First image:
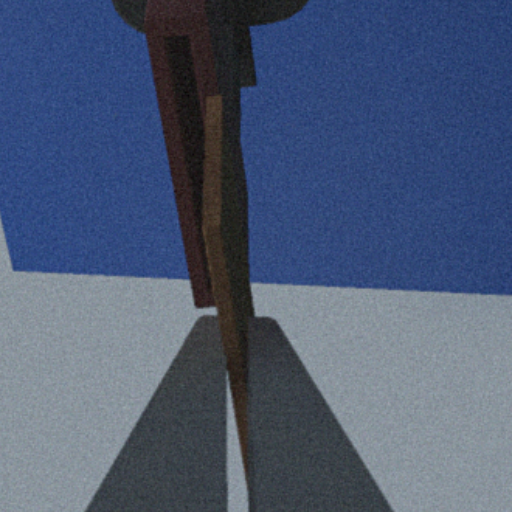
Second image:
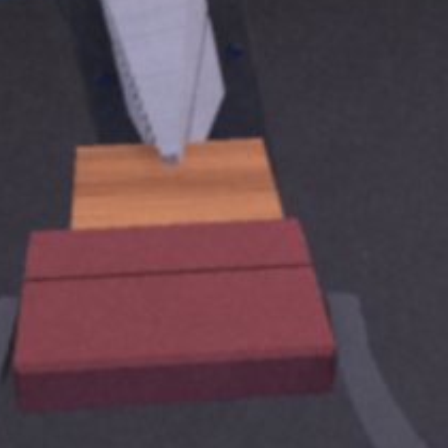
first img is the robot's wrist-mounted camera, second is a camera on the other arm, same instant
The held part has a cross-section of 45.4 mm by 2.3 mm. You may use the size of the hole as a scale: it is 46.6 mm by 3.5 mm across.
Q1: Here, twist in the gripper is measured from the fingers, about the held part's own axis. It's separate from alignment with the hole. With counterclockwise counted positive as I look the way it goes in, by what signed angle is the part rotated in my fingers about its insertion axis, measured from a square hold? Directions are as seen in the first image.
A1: 10°

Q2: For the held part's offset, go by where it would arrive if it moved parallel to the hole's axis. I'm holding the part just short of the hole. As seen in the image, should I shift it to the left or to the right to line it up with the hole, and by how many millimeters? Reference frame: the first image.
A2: To the left, 5.8 mm

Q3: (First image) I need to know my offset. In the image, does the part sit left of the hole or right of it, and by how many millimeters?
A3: Right of it, 5.8 mm

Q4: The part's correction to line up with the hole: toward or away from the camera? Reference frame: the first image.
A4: Toward
